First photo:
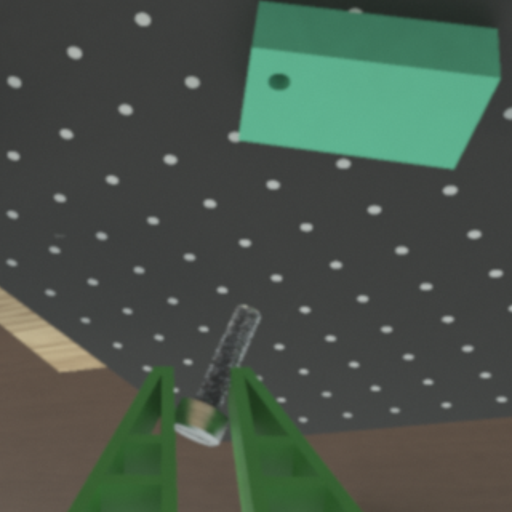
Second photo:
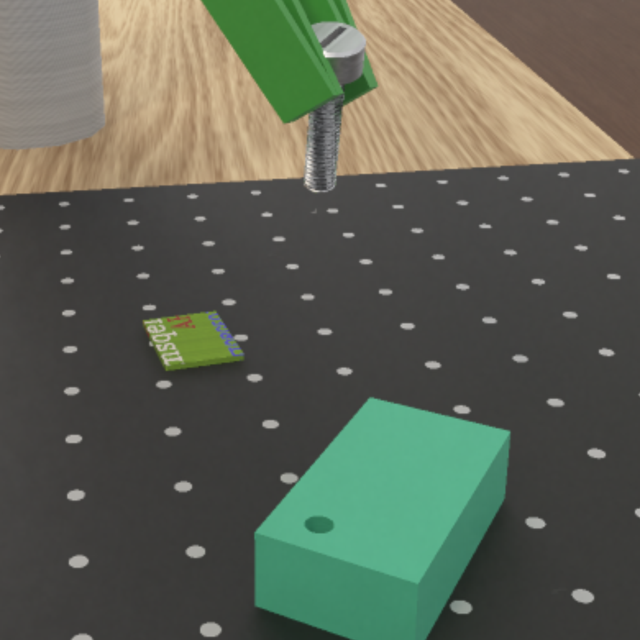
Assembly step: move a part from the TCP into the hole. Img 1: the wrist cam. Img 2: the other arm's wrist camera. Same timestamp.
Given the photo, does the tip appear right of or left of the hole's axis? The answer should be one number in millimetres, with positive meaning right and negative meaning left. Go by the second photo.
-1
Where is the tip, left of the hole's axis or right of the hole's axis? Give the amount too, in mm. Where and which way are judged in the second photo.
left, 1 mm
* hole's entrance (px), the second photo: x=319, y=524
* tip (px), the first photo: x=249, y=311
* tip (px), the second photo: x=319, y=183
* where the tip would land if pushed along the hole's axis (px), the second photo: x=312, y=522
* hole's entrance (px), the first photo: x=279, y=82
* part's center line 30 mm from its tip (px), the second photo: x=331, y=41
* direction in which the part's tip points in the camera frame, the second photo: [0.01, 0.77, 0.64]
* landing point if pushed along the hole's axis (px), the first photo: x=279, y=77
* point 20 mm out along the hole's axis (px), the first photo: x=272, y=136
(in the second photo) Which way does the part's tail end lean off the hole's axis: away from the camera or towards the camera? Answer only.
towards
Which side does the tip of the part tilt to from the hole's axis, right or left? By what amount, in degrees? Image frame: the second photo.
left, 3°
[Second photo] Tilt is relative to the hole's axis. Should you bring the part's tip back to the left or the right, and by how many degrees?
The right, 3°
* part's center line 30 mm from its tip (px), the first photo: x=195, y=431
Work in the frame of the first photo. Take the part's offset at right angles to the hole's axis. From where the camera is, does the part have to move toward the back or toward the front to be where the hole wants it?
back
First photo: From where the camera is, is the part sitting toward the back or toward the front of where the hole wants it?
front
